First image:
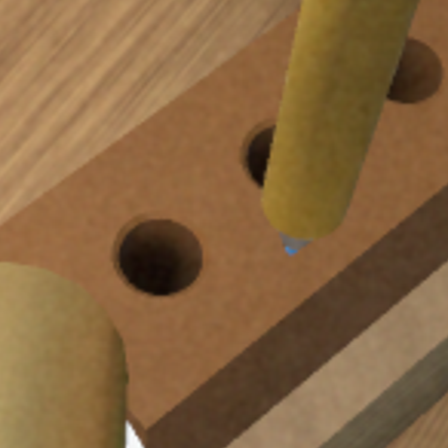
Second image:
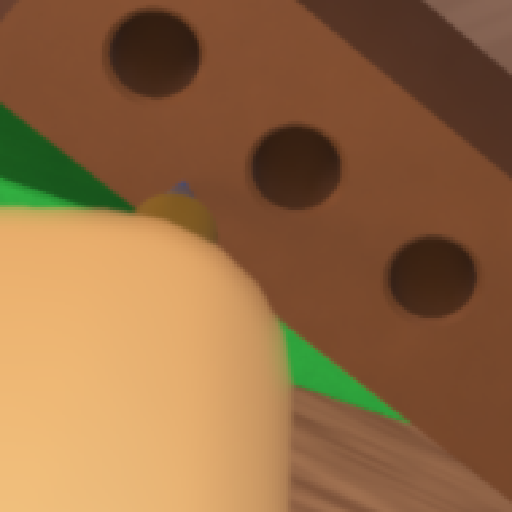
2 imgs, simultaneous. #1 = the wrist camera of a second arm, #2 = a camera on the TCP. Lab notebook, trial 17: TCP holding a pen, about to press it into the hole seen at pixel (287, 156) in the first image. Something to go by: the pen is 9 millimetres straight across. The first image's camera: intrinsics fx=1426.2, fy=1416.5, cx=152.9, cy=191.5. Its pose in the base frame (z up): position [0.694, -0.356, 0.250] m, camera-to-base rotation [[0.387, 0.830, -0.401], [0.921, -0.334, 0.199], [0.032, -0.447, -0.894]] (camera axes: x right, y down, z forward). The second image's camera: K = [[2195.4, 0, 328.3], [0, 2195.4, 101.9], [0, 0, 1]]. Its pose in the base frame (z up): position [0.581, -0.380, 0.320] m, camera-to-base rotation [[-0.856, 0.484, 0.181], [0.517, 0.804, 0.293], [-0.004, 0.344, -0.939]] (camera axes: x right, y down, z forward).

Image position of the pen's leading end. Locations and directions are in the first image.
(290, 250)
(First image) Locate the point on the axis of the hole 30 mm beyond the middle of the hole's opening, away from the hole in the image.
(323, 13)
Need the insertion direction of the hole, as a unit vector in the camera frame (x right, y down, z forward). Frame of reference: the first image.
[-0.03, 0.45, 0.89]
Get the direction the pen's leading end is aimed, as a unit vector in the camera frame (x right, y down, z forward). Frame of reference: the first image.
[-0.02, 0.44, 0.90]
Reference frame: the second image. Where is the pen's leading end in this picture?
(183, 185)
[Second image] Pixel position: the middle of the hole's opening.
(296, 171)
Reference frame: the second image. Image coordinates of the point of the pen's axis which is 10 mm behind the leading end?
(175, 222)
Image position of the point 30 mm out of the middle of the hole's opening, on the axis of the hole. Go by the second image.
(290, 291)
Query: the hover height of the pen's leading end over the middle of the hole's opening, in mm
0.2
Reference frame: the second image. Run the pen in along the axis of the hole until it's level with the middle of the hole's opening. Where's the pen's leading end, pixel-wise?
(183, 185)
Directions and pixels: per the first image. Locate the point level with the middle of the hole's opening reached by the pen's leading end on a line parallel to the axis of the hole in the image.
(290, 251)
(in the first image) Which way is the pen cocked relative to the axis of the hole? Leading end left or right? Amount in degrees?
0°
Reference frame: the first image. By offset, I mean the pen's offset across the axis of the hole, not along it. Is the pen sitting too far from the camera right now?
No
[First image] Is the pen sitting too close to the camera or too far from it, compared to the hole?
Too close
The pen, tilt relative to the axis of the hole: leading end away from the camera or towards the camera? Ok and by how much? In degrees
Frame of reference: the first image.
1° away
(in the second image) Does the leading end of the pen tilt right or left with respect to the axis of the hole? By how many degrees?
1° right
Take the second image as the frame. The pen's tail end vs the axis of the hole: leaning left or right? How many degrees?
1° left
